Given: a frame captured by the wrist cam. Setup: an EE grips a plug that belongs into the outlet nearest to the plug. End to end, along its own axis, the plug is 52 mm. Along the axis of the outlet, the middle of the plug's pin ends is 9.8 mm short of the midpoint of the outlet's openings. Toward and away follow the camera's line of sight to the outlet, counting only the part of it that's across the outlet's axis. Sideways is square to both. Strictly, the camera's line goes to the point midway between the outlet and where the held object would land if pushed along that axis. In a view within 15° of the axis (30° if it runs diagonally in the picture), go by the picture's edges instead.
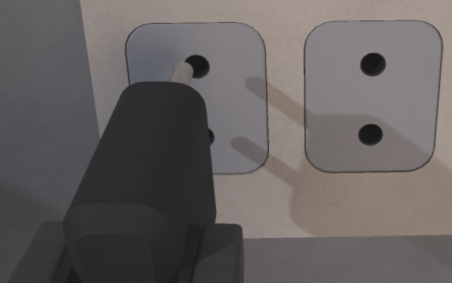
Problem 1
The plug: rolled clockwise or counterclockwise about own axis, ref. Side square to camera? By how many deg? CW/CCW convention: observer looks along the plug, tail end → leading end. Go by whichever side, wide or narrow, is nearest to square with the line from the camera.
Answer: 18 deg counterclockwise
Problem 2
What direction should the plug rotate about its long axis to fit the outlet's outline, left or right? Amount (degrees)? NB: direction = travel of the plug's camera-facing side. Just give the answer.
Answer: 1 deg left
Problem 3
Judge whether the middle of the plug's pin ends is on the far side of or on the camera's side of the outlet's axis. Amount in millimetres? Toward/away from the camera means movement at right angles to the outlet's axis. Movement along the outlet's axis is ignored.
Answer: 4 mm to the camera's side
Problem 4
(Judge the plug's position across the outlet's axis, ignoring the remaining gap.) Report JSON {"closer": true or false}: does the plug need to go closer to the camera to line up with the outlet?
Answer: {"closer": false}
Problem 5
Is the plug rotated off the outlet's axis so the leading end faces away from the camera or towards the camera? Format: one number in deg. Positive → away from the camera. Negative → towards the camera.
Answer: -10
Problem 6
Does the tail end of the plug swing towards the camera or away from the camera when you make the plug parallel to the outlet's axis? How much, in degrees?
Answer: 10 deg towards
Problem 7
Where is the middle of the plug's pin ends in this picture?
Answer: (187, 104)
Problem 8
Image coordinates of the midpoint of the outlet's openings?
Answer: (199, 102)
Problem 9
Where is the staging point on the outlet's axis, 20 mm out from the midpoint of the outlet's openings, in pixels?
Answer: (185, 145)
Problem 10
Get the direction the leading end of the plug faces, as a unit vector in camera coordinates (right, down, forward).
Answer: [0.01, -0.52, 0.85]
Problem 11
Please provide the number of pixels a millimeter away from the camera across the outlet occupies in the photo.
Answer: 3.7
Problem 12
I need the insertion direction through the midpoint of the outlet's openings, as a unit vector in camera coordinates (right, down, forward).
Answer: [-0.02, -0.37, 0.93]
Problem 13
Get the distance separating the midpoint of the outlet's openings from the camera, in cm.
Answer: 15.2 cm
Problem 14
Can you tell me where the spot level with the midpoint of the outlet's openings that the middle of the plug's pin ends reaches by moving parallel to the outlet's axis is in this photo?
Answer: (194, 85)
